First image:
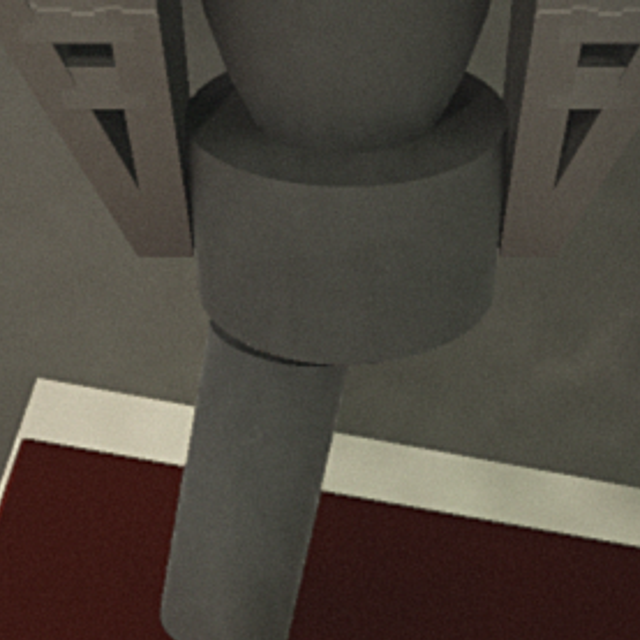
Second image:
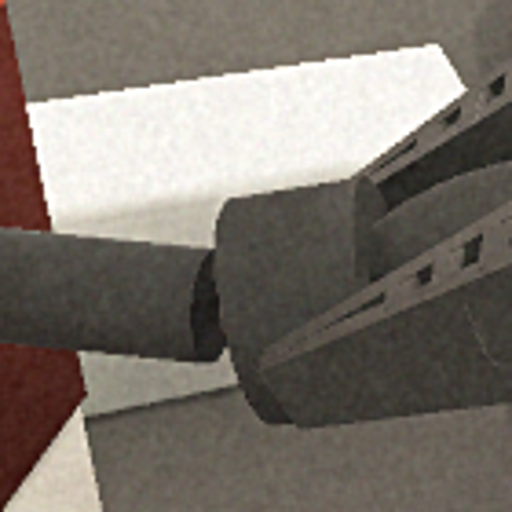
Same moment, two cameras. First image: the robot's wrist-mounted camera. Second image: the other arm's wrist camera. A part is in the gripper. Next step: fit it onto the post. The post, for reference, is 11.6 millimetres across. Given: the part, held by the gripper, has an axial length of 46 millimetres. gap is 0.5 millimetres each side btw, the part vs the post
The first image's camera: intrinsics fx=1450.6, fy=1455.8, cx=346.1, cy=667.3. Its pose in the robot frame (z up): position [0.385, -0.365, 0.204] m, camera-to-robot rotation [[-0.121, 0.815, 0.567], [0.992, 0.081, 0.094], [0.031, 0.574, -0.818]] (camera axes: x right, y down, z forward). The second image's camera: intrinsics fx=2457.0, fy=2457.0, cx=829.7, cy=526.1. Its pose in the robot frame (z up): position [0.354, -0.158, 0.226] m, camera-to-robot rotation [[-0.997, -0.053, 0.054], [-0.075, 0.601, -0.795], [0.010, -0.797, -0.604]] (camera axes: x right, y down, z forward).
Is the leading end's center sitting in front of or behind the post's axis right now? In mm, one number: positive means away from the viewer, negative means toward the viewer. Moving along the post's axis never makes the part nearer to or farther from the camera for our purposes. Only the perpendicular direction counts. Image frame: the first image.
-2.0
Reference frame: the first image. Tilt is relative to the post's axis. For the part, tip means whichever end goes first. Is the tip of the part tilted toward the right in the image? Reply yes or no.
yes
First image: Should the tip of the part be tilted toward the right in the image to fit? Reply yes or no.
no
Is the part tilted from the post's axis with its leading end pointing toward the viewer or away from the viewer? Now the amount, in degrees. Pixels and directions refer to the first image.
11 deg away
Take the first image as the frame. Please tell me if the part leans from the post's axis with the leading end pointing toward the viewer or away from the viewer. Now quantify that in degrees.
11 deg away
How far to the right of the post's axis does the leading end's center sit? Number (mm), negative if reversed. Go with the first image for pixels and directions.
4.1
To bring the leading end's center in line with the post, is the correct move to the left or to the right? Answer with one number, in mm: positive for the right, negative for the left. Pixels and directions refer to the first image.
-4.1
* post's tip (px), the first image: (281, 334)
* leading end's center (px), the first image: (346, 285)
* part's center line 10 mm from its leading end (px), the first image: (346, 159)
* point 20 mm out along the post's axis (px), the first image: (333, 73)
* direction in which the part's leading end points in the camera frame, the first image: [0.00, 0.72, 0.70]
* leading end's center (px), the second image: (251, 312)
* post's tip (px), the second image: (213, 306)
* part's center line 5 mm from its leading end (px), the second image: (301, 304)
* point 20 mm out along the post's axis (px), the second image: (406, 326)
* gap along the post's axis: 5.7 mm
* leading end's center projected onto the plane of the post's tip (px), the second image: (195, 307)
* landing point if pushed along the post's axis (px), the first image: (330, 355)
